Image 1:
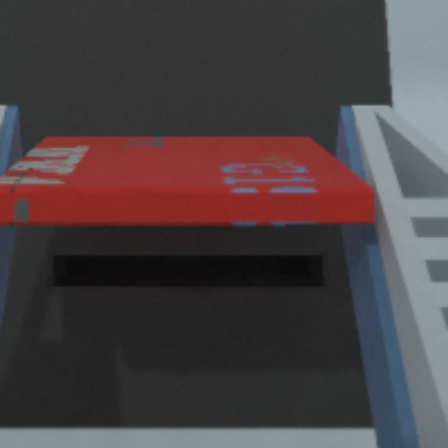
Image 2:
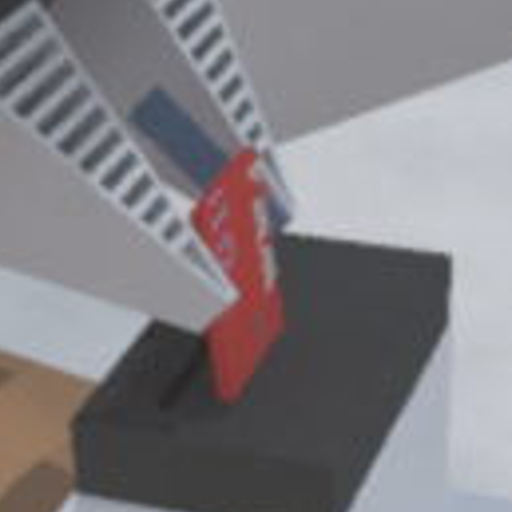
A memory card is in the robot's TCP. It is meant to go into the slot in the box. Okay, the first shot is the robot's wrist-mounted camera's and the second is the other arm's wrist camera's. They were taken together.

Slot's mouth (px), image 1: (187, 271)
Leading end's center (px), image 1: (178, 148)
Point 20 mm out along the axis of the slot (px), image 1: (190, 297)
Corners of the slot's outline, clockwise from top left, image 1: (52, 256), (322, 256), (324, 287), (51, 287)
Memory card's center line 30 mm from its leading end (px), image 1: (180, 201)
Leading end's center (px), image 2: (252, 362)
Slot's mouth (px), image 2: (190, 368)
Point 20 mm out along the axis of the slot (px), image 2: (184, 258)
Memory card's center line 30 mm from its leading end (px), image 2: (224, 190)
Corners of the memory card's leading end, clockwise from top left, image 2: (271, 326), (283, 326), (233, 402), (220, 401)
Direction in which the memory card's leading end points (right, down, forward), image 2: [0.16, 0.85, 0.51]
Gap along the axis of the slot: 2.4 mm
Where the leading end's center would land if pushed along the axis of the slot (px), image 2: (253, 375)
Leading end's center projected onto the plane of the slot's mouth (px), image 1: (178, 149)
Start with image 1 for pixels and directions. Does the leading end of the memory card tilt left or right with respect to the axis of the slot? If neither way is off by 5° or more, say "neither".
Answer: neither
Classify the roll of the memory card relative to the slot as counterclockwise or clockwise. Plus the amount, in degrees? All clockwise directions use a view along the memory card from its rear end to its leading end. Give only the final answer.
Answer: 0°
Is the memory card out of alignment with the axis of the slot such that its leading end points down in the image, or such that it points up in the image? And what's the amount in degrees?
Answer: Up, 7°
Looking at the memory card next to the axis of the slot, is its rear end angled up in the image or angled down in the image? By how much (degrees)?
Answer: Down, 7°
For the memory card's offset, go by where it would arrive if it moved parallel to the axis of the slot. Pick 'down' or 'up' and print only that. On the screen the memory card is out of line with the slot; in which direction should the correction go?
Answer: down
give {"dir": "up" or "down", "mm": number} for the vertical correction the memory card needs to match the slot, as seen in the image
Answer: {"dir": "down", "mm": 10.4}
